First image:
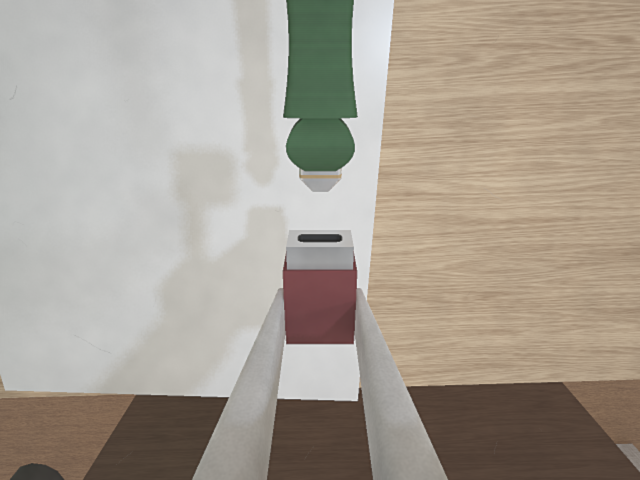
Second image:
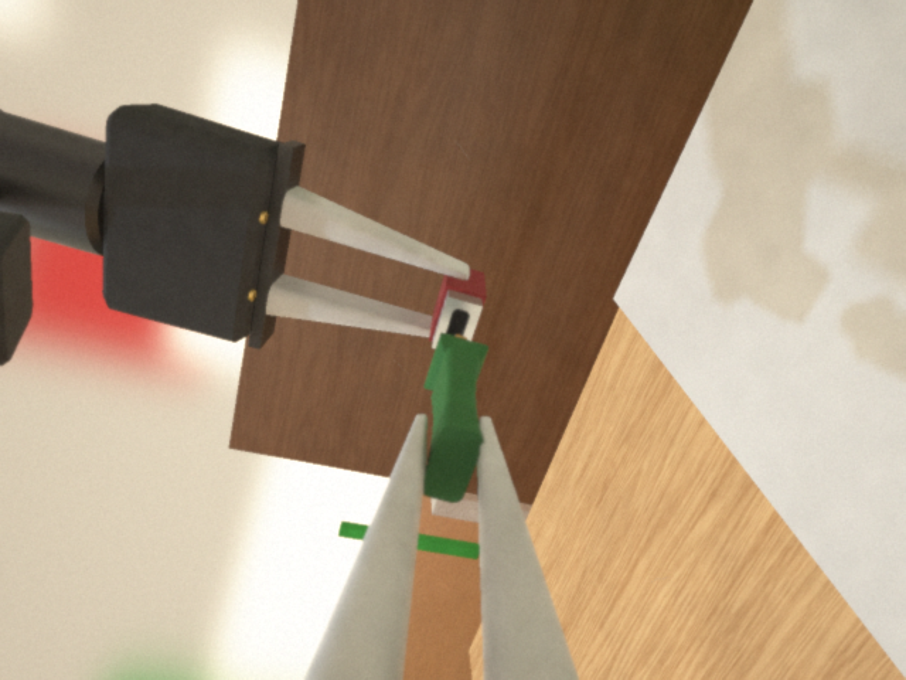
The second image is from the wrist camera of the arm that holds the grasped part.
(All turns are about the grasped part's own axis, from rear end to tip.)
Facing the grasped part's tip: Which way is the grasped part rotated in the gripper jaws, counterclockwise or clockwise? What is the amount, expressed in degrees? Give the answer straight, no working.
counterclockwise, 15 degrees
